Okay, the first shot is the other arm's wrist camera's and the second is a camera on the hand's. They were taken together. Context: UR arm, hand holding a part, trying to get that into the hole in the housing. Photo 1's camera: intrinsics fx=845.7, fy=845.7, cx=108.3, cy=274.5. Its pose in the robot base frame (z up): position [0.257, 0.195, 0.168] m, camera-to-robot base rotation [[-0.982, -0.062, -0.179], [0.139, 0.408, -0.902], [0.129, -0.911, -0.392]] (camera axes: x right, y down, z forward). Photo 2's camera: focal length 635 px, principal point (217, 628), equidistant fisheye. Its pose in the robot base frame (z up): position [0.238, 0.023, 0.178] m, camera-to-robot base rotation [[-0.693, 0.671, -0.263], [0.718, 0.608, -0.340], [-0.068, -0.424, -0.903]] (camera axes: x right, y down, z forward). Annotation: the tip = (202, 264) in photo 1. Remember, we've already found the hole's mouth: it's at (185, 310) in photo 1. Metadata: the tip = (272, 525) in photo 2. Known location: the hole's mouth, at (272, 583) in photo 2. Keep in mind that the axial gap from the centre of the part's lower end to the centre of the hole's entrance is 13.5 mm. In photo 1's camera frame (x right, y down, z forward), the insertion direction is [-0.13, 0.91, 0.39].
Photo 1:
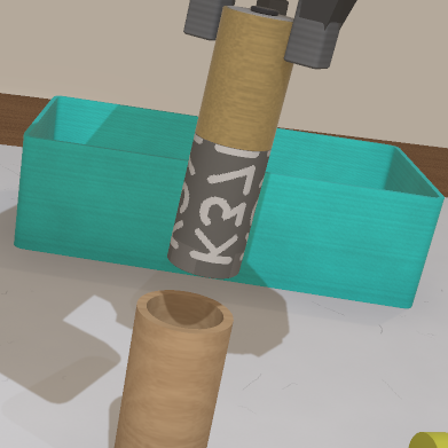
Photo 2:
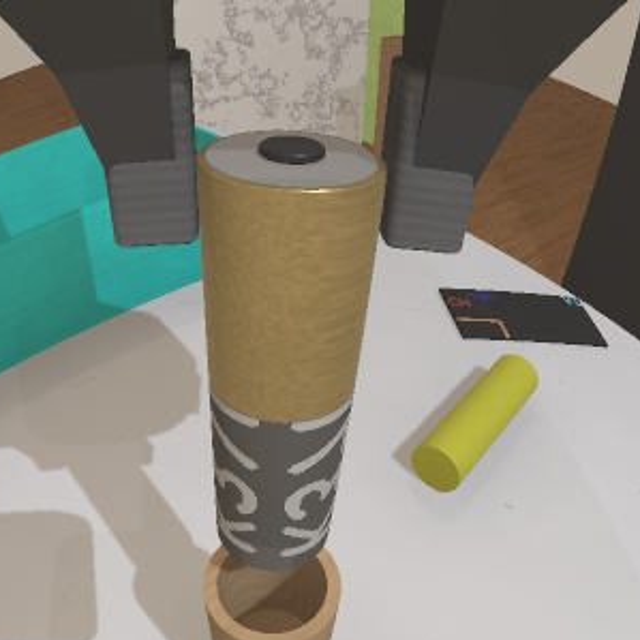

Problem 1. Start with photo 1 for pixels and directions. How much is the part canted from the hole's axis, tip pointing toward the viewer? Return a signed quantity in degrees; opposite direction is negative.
1.0
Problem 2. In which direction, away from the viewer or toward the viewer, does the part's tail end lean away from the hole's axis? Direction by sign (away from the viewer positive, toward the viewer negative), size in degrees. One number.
1.0
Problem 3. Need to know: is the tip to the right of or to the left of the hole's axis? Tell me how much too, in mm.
2.6 mm right
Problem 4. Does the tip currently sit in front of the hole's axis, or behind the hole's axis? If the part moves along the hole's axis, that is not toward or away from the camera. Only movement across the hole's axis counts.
behind
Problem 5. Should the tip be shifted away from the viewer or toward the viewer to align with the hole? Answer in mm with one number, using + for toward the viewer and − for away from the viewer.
4.2
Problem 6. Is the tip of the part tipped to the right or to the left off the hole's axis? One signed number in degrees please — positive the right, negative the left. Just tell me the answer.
-2.8
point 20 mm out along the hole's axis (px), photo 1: (196, 246)
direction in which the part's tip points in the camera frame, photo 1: [-0.18, 0.91, 0.38]
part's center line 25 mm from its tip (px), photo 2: (278, 430)
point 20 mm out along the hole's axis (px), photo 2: (272, 527)
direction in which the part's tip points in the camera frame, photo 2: [0.03, 0.46, 0.89]
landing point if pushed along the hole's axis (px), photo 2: (272, 562)
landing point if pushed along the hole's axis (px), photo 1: (194, 306)
